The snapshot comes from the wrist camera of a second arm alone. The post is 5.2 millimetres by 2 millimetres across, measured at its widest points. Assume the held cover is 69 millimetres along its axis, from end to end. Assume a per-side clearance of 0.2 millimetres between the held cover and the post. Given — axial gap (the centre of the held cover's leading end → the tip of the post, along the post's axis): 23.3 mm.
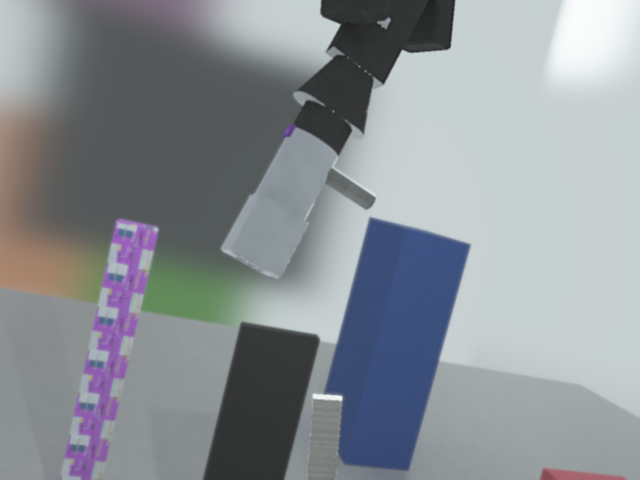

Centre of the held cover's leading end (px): (249, 264)
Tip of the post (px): (327, 397)
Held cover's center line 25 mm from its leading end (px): (315, 140)
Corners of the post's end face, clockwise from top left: (313, 394), (341, 396), (342, 400), (313, 398)
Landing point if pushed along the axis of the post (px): (241, 395)
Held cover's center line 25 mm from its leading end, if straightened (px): (258, 115)
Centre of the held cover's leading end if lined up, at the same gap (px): (337, 269)
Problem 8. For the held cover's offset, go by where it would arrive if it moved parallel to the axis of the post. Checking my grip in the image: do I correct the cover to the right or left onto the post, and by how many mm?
Right, 15 mm
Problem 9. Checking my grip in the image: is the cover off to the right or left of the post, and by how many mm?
Left, 15 mm
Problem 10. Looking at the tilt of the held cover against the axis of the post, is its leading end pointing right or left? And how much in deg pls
Left, 23°
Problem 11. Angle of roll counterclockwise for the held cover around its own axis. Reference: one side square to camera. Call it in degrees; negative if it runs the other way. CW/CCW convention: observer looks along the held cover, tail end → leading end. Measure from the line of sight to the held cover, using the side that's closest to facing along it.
16
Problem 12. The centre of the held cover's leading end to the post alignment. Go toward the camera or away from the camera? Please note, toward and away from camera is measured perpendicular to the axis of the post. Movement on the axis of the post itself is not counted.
Away
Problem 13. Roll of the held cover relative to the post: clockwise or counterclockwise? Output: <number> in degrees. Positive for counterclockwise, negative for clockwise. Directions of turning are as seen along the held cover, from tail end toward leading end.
21
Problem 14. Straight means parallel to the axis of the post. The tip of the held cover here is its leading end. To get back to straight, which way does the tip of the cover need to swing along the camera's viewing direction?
Away from the camera
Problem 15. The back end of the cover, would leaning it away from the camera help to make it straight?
No
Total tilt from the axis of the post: 28°
